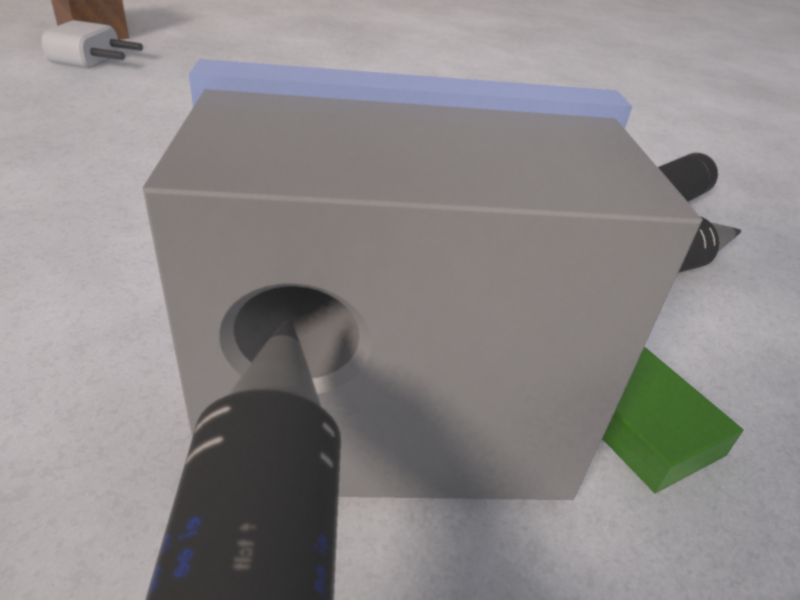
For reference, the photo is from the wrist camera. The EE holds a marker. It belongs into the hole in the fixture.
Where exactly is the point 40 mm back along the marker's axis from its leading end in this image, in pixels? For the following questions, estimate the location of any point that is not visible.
(249, 561)

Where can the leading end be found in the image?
(287, 324)

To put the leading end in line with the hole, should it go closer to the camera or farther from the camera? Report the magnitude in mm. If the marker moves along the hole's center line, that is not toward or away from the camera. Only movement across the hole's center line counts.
Farther, 5 mm

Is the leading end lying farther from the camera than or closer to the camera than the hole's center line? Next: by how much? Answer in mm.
Closer, 5 mm

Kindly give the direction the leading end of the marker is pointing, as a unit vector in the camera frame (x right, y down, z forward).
[-0.04, -0.62, 0.79]

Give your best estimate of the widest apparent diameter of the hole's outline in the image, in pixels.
128 px

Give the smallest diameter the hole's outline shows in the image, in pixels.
93 px

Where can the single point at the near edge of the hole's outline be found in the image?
(303, 294)

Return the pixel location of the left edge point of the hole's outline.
(231, 334)

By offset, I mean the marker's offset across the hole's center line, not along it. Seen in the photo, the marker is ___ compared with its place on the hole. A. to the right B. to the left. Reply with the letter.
B

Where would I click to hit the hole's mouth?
(296, 343)

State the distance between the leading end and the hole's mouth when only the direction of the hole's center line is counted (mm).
1 mm

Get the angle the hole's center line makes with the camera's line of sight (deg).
42.8 degrees

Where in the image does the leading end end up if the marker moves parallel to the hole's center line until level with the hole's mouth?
(288, 320)

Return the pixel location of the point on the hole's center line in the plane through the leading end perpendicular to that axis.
(295, 347)
